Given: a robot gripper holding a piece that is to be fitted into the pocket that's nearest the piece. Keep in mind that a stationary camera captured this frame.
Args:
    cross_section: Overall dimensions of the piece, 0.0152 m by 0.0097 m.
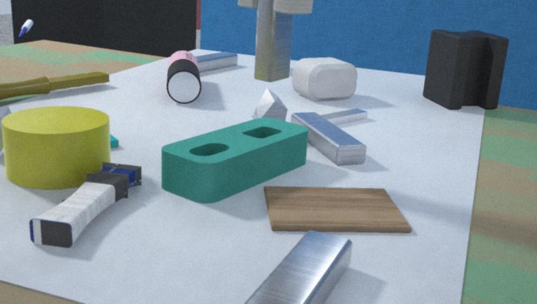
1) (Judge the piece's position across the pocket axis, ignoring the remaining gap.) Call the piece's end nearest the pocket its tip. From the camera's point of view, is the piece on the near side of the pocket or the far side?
The far side.
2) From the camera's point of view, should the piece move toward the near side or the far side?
Toward the near side.
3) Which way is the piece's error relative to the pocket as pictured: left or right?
Right
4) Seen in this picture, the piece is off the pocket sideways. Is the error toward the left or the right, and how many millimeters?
Toward the right, 2.8 mm
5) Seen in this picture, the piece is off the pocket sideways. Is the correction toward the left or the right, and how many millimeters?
Toward the left, 2.8 mm
